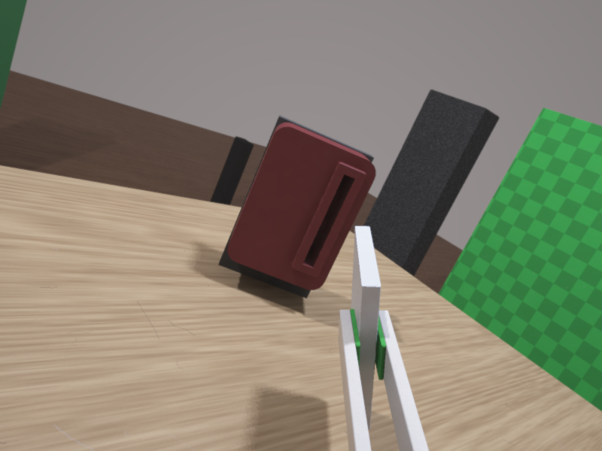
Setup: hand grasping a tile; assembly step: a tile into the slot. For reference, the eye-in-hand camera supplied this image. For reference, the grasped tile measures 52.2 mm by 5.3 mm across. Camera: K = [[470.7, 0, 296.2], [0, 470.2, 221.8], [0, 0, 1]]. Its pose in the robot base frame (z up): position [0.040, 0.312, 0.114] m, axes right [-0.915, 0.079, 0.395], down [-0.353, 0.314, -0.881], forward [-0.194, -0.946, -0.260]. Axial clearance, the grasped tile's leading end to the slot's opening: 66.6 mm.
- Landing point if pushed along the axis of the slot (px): [339, 234]

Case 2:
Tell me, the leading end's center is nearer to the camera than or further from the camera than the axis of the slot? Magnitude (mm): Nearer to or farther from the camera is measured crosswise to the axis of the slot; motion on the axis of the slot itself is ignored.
8.2 mm further

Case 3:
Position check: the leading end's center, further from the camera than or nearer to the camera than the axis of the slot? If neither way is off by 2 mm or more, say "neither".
Further

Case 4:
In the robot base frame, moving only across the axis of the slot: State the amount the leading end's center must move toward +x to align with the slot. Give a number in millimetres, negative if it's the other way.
8.3

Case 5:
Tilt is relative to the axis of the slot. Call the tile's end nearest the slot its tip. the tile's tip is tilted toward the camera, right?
yes

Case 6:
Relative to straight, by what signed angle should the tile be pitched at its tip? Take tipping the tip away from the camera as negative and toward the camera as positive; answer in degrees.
-2°

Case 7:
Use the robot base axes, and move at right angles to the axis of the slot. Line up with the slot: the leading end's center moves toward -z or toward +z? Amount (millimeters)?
3.5 mm +z
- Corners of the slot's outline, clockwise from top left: [344, 174], [355, 179], [313, 267], [302, 263]

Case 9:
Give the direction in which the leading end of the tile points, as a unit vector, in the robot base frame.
[-0.12, -0.99, 0.10]
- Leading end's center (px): [358, 287]
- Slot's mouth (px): [328, 222]

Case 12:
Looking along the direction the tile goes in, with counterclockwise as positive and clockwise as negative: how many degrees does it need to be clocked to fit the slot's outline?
-23°

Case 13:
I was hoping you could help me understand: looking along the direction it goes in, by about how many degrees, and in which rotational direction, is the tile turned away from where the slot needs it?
23° counterclockwise

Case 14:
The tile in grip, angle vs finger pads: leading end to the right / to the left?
Right
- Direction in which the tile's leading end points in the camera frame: [0.07, -0.36, 0.93]
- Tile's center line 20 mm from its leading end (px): [361, 315]

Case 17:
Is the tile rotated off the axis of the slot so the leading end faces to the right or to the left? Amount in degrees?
7° right
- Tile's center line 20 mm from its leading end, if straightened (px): [367, 312]

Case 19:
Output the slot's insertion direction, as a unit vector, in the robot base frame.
[-0.06, -1.00, 0.00]
